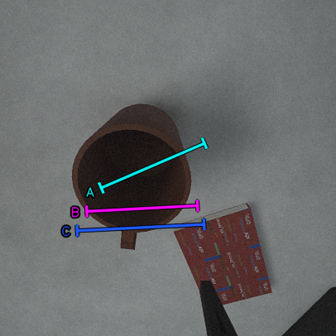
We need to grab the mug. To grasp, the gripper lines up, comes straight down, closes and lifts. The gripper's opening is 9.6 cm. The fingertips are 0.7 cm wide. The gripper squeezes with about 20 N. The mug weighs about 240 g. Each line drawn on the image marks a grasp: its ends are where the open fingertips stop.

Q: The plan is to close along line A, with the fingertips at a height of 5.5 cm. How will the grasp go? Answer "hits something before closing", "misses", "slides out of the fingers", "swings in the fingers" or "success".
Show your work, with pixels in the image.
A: Open fingertips: [101, 187] and [204, 143]
Way in: clear.
The fingers overlap it by 4.6 cm from their tips.
Width at the pads: 7.6 cm
Once gripped, the pads press on it about 10° from head-on.
Weight: about 240 g
Center of mass: [138, 163], 0.4 cm horizontally from the middle of where it's gripped
The pads can hold that.
Answer: success
